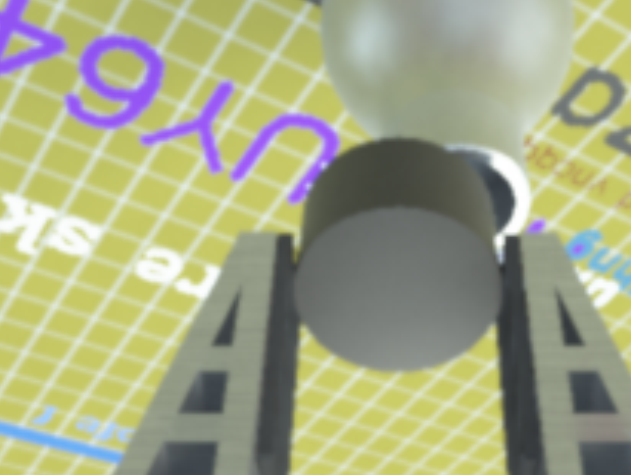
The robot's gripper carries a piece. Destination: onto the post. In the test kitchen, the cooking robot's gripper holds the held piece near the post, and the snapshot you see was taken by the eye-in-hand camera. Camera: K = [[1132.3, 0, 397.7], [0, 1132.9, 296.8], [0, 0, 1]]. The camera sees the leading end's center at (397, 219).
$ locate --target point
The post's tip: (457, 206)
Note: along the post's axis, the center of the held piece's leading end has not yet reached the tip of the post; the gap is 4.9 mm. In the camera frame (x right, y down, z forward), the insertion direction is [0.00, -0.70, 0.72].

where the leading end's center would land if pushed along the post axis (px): (397, 196)

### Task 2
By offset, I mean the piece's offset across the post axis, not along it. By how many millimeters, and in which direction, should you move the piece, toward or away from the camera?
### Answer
2 mm away from the camera

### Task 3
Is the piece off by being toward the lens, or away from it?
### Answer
Toward the lens, 2 mm.

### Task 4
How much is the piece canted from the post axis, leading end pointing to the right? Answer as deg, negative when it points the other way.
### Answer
0
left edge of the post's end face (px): (387, 208)
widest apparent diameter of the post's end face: 140 px
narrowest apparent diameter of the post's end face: 108 px
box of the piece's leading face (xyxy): [302, 136, 492, 294]
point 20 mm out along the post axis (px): (463, 309)

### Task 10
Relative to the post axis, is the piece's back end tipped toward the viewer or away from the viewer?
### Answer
toward

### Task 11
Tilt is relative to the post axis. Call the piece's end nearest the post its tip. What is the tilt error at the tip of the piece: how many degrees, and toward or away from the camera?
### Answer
6° away from the camera
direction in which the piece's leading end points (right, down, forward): [0.00, -0.61, 0.79]
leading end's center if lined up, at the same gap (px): (458, 229)
